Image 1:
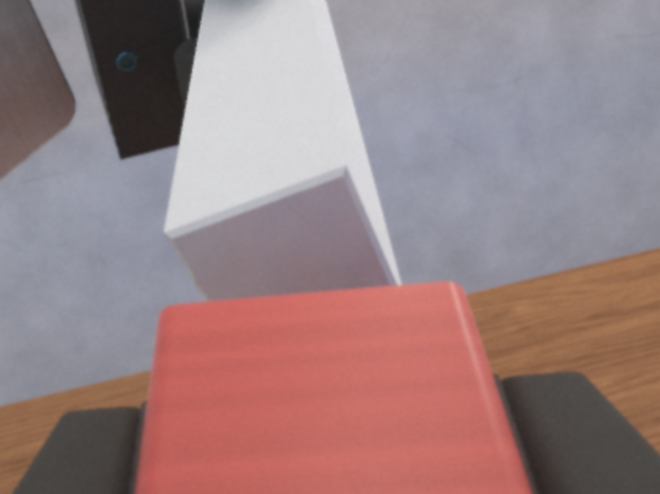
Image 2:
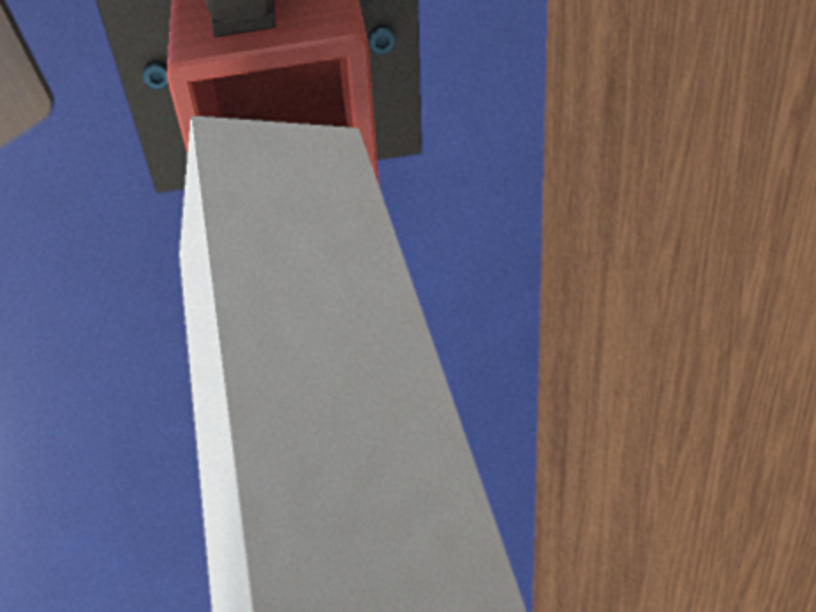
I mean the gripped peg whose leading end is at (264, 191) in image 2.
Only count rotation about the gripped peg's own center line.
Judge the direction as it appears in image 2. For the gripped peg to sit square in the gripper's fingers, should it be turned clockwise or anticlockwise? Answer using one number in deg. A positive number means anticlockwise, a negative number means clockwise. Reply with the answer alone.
17
